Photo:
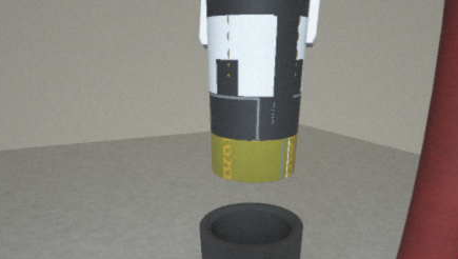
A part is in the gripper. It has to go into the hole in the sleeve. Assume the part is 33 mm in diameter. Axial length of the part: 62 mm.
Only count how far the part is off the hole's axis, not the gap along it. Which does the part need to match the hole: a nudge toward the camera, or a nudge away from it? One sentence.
It needs a nudge toward the camera.
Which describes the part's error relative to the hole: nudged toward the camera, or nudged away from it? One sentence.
It's nudged away from the camera.
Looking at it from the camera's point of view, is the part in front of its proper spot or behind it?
behind
